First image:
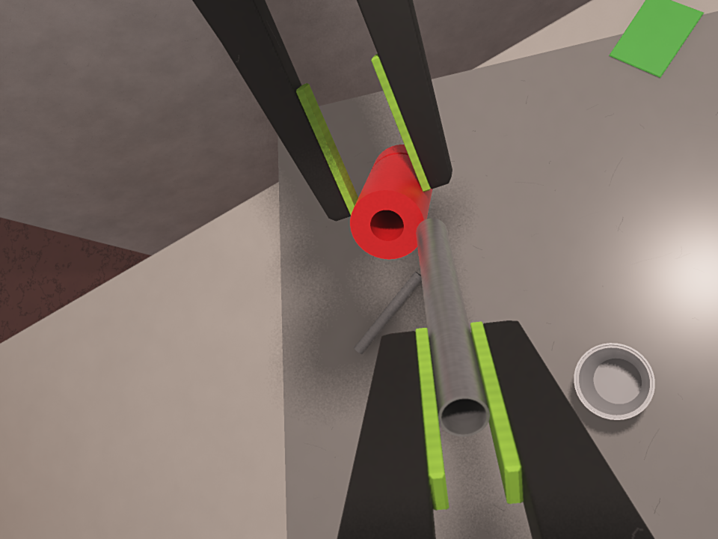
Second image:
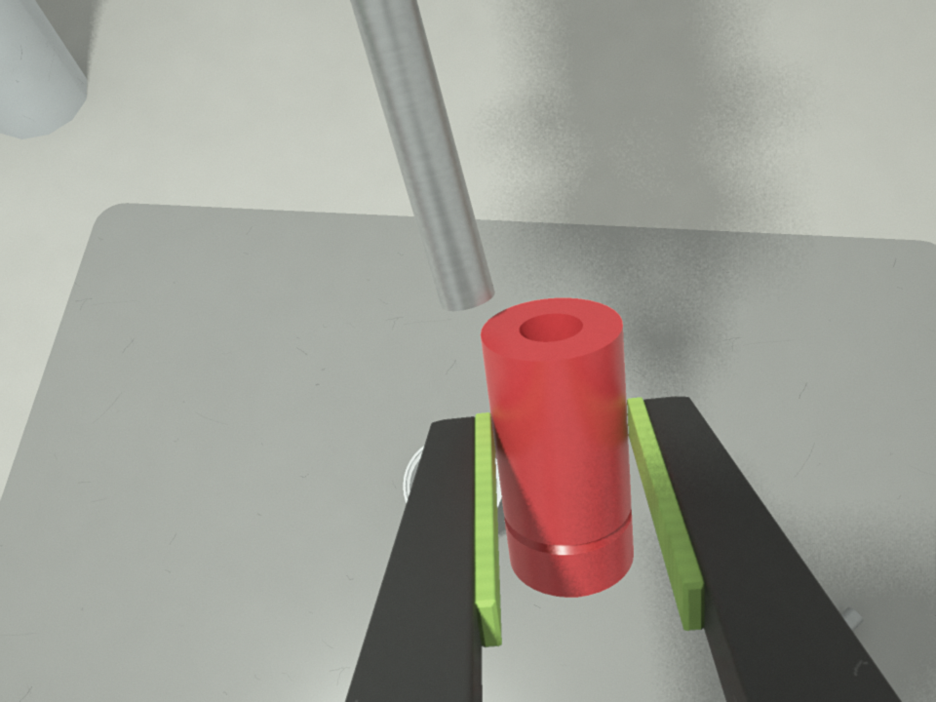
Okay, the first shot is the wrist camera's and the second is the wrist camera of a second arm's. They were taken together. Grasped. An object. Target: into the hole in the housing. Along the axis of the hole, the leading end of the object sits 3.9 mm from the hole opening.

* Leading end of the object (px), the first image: [431, 232]
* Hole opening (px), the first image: [386, 225]
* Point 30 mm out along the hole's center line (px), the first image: [369, 278]
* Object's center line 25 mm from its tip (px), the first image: [439, 277]
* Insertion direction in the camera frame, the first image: [0.17, -0.45, 0.88]
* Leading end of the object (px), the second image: [467, 298]
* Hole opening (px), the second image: [550, 327]
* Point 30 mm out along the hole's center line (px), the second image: [531, 114]
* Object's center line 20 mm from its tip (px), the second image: [430, 166]
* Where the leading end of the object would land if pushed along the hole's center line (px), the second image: [471, 323]
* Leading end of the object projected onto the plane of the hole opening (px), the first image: [432, 226]

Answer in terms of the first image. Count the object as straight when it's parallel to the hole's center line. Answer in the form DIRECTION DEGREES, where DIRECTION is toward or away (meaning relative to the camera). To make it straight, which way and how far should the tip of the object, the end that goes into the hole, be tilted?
toward 2.5

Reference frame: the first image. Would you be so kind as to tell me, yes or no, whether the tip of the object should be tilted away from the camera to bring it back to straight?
No

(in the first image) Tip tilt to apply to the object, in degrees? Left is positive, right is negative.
-7.6°

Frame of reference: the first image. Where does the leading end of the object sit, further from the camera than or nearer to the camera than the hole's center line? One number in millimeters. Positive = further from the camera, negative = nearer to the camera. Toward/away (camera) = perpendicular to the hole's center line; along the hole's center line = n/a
-2.8

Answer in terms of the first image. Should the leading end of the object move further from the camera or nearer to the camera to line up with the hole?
Further

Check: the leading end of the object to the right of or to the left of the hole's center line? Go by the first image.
Right

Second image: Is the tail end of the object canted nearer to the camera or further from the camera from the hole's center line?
Further

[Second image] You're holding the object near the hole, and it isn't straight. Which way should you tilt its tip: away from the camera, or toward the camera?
away

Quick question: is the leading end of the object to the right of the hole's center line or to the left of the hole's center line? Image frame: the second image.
Left
